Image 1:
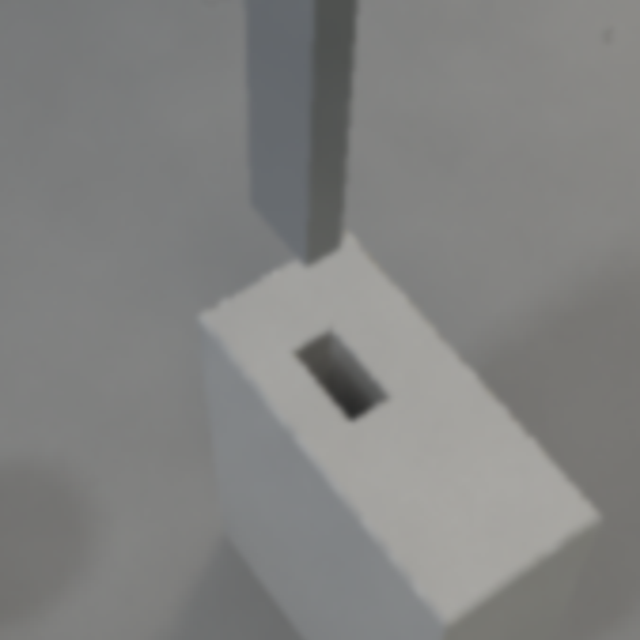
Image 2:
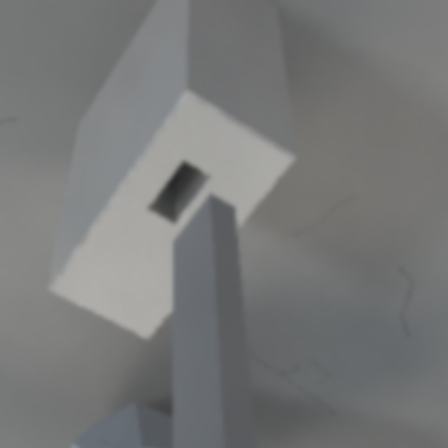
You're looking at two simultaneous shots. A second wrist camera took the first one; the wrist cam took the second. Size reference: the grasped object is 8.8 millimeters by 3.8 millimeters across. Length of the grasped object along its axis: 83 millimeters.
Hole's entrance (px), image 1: (340, 373)
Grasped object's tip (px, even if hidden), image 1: (295, 228)
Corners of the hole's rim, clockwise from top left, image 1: (293, 351), (331, 328), (389, 396), (350, 421)
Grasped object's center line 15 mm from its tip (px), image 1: (297, 118)
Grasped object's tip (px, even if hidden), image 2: (203, 222)
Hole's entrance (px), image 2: (178, 193)
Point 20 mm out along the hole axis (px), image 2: (176, 275)
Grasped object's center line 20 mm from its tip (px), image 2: (207, 321)
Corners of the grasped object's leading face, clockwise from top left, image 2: (211, 195), (229, 205), (196, 248), (177, 238)
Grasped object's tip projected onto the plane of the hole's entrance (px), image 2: (203, 156)
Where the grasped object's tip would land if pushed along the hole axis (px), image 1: (296, 326)
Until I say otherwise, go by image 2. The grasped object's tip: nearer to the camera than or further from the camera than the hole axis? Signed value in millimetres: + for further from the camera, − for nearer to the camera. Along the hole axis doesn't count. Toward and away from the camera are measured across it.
-6
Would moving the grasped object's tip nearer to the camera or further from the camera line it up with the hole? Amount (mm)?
6 mm further
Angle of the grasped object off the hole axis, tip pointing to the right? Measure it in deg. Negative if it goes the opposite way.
-1
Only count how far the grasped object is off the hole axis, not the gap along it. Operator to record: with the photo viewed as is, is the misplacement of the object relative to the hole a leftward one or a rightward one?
Rightward
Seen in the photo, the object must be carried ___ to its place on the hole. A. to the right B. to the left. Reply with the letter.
B
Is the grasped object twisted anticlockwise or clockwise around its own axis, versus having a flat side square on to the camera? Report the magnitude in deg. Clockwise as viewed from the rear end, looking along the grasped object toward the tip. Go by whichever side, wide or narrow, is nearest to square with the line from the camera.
36° clockwise
